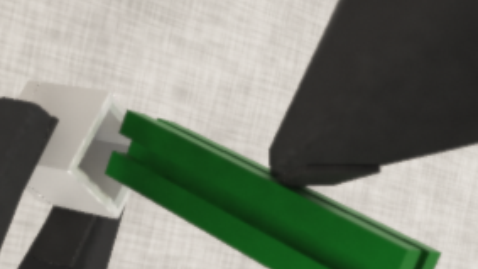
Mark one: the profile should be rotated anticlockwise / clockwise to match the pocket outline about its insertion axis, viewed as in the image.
clockwise

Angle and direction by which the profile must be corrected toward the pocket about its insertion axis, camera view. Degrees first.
27° clockwise

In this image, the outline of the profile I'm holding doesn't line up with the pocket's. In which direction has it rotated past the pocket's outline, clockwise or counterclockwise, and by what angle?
Counterclockwise, 27°.

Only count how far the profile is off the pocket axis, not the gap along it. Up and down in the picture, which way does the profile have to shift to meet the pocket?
Down

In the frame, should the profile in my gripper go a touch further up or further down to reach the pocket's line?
down

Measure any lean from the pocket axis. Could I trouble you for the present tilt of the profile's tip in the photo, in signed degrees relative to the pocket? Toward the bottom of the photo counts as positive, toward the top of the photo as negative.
-14°

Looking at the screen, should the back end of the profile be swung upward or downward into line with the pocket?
upward

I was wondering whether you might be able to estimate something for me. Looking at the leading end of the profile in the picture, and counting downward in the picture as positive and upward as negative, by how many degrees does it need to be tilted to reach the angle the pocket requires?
+14°

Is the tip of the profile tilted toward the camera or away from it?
away
